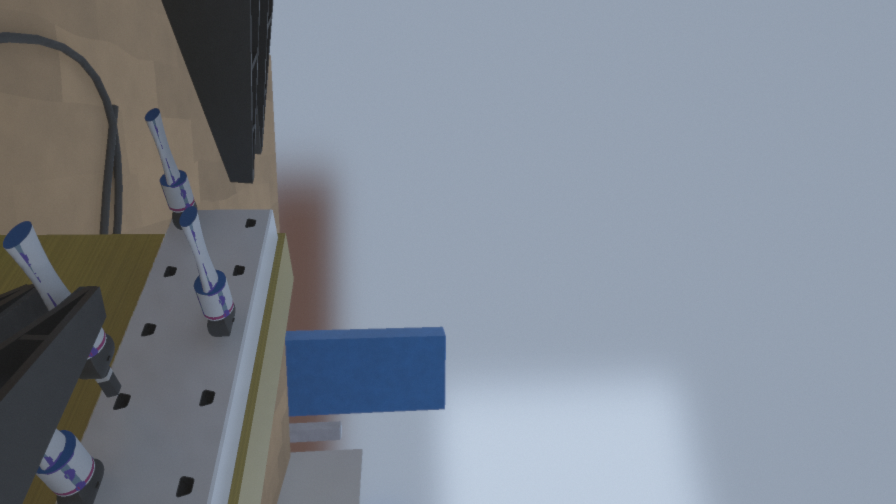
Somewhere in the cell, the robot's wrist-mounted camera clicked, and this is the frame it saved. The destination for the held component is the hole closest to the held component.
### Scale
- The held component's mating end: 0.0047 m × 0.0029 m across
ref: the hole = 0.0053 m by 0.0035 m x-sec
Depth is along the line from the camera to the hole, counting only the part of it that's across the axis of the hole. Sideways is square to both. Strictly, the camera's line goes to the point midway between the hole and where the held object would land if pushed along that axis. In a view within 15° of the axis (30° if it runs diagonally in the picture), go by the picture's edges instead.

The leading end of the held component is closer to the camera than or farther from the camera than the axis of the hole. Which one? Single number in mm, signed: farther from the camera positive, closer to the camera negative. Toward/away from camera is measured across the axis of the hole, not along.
-0.1

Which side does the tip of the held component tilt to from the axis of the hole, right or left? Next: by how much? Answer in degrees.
0°

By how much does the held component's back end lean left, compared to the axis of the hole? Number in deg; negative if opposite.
0
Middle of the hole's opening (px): (122, 401)
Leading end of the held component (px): (114, 390)
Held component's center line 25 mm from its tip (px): (81, 336)
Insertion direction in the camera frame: [-0.07, 0.72, 0.69]
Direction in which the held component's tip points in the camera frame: [-0.07, 0.72, 0.69]
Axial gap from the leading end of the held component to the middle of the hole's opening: 6.0 mm
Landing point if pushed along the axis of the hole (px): (121, 401)
